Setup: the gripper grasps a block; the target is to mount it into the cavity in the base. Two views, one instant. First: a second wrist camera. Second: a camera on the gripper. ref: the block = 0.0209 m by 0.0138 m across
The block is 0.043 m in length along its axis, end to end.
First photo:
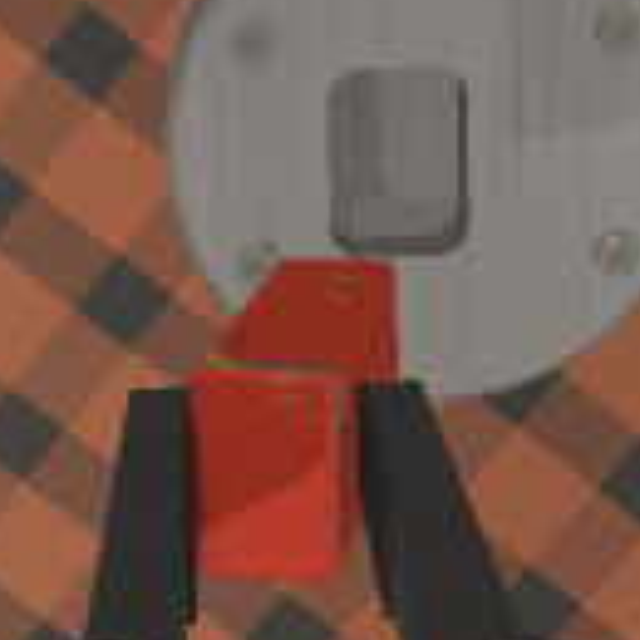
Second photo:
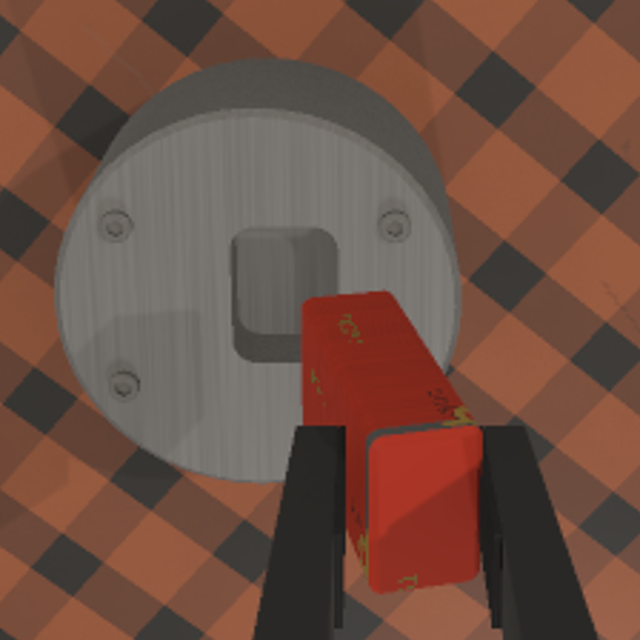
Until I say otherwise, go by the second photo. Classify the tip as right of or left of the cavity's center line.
right

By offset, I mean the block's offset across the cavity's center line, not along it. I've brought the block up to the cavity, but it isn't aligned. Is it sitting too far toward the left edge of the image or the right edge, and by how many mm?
The right edge, 10.8 mm

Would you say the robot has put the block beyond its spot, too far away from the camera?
No

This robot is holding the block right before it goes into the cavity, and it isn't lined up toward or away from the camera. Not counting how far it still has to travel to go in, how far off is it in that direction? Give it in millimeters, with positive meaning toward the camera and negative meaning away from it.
+12.3 mm

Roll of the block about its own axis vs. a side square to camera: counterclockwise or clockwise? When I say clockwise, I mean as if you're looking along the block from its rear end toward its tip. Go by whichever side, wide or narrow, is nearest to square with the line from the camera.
clockwise

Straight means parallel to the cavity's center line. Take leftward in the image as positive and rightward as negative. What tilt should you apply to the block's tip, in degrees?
-13°

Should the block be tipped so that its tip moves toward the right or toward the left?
Its tip should move toward the right.

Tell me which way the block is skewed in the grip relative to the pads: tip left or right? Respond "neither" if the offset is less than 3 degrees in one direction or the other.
left
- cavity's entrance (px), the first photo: (398, 163)
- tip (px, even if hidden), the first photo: (338, 346)
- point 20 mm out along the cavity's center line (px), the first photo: (414, 194)
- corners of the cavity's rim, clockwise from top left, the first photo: (326, 70), (468, 65), (469, 254), (330, 259)
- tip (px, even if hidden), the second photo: (347, 358)
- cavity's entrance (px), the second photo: (284, 295)
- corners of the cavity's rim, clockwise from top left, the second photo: (229, 227), (337, 227), (338, 362), (233, 362)
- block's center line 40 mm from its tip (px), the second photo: (421, 503)
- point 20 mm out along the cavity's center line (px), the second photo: (278, 345)
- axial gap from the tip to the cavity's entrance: 47.9 mm
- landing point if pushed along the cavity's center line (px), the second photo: (350, 236)
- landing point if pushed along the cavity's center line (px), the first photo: (313, 246)

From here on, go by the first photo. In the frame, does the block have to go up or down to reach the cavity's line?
It has to go up in the frame.
